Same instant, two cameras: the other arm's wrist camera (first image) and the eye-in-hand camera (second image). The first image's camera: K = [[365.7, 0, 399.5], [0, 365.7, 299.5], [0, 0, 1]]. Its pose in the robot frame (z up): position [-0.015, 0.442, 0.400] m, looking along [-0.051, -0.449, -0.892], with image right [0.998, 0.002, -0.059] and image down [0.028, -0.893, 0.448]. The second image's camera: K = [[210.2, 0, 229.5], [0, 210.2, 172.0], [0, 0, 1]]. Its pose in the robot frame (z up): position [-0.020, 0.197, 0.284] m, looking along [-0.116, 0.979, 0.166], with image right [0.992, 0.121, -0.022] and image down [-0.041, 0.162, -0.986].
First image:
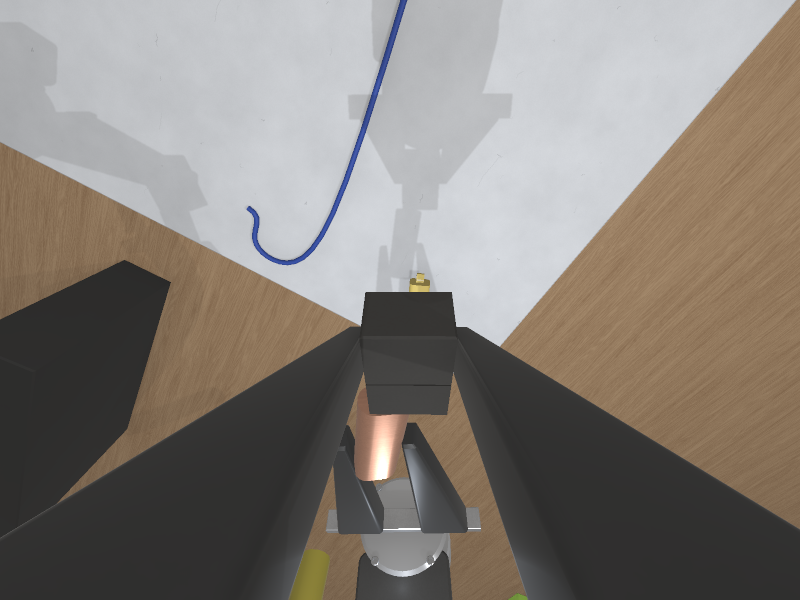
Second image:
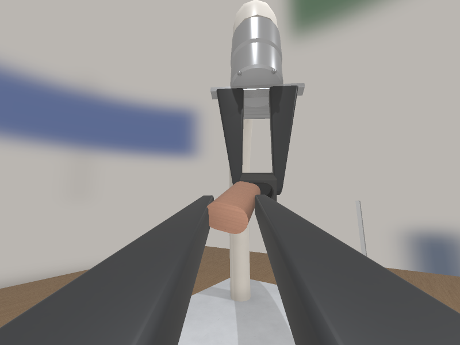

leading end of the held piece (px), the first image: (385, 399)
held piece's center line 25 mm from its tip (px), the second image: (239, 199)
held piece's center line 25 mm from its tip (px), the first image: (380, 431)
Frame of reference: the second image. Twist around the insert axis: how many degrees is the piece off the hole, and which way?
11°, clockwise
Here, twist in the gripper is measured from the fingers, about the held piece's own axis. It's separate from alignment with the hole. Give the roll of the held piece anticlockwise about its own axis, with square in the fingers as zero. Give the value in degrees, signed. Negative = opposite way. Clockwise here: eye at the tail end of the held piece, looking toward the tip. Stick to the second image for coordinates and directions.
-11
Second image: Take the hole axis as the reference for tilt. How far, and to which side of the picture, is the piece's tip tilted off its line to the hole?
7° to the right
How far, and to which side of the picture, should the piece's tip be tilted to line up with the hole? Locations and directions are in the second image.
7° to the left
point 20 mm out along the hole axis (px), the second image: (258, 199)
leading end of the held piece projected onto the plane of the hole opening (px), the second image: (246, 190)
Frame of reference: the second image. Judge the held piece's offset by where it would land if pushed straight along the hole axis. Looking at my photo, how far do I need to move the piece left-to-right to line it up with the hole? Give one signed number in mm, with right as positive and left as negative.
+9 mm
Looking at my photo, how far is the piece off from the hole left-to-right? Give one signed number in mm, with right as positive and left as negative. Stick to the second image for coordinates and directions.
-9 mm
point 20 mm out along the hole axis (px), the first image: (408, 418)
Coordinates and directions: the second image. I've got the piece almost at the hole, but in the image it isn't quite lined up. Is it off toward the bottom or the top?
top
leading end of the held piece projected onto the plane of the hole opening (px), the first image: (384, 395)
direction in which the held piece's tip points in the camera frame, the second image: [0.23, -0.12, 0.97]
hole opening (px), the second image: (258, 192)
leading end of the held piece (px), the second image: (246, 191)
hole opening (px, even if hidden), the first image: (408, 391)
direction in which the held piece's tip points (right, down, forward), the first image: [0.11, -0.73, -0.68]
